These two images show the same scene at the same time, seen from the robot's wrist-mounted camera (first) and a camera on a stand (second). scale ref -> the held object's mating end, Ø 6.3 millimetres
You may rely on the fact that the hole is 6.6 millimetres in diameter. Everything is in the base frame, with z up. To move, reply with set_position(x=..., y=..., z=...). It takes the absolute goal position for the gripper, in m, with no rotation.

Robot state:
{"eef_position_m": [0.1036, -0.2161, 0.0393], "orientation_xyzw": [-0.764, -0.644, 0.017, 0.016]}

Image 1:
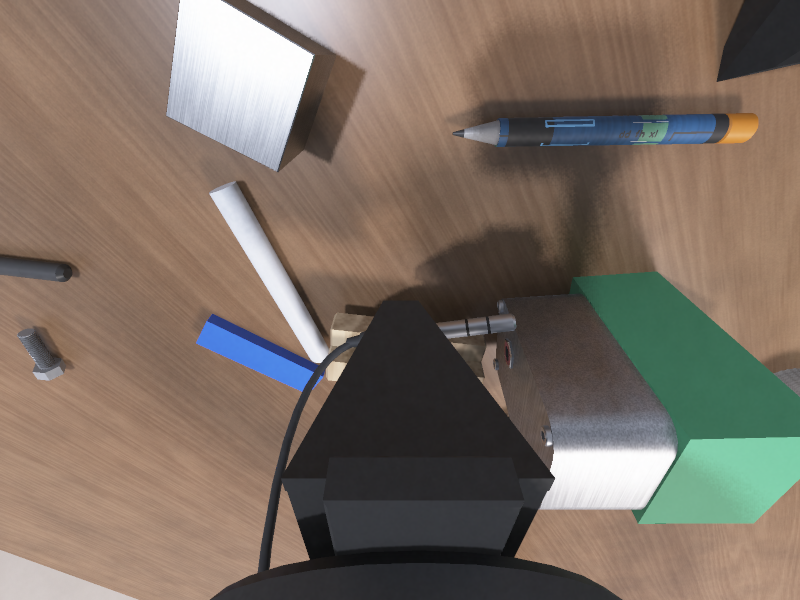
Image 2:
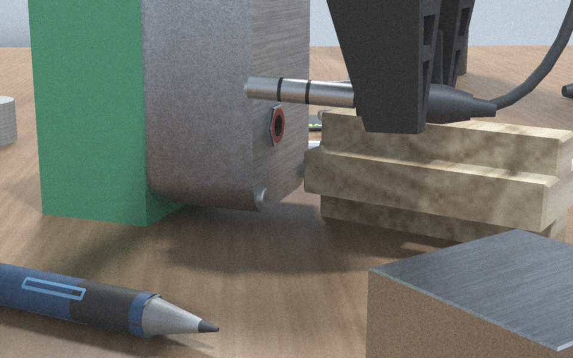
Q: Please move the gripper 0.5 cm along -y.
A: set_position(x=0.1036, y=-0.2211, z=0.0393)

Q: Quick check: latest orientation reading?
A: [-0.764, -0.644, 0.017, 0.016]
